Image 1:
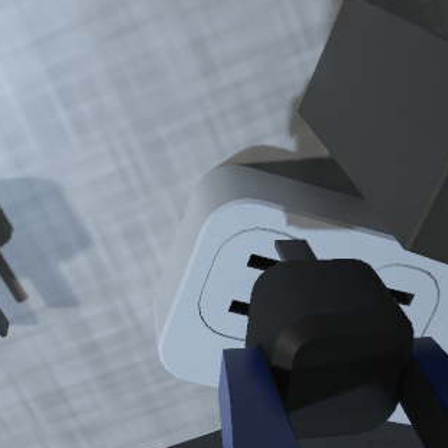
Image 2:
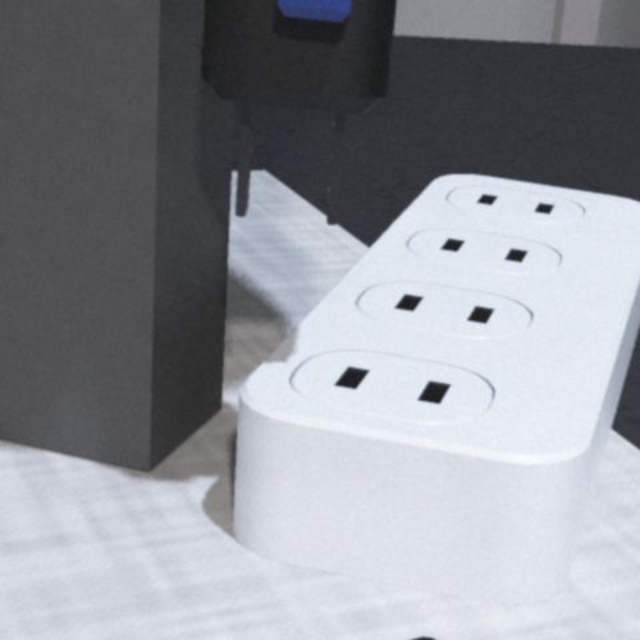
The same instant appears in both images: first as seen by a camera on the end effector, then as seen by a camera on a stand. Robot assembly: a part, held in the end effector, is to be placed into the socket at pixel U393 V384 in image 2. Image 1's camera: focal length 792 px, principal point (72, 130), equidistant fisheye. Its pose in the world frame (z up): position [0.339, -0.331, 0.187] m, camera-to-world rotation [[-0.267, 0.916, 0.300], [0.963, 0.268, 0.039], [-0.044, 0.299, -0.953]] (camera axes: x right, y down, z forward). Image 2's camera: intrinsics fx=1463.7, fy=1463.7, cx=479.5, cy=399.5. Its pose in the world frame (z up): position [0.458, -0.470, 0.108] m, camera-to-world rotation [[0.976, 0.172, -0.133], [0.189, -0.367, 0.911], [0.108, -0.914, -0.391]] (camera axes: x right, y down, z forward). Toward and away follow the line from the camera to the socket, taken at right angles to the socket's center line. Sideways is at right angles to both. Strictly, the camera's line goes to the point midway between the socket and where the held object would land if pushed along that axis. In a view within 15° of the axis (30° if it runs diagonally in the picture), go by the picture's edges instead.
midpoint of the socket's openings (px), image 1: (255, 287)
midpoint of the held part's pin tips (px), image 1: (286, 270)

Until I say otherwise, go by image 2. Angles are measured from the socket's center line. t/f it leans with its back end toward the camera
false

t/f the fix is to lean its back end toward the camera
true
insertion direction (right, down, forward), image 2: [-0.11, 0.91, 0.39]
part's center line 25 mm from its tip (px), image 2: (299, 37)
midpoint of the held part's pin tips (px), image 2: (286, 216)
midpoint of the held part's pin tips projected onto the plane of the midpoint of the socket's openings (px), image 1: (264, 221)
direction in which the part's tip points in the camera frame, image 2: [-0.12, 0.93, 0.35]
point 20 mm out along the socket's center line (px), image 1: (270, 331)
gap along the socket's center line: 0.025 m
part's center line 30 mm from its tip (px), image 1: (327, 353)

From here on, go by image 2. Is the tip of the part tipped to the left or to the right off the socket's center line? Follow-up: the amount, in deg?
left, 1°

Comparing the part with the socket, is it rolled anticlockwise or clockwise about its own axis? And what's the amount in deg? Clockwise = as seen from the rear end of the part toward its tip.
anticlockwise, 15°
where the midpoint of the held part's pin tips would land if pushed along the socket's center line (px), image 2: (277, 375)

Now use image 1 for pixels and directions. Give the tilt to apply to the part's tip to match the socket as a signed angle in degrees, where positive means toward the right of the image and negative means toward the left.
+2°

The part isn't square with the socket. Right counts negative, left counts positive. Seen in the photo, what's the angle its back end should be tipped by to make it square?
2°

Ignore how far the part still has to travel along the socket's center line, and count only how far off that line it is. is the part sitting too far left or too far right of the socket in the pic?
too far right

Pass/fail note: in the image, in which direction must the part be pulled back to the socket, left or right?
Left
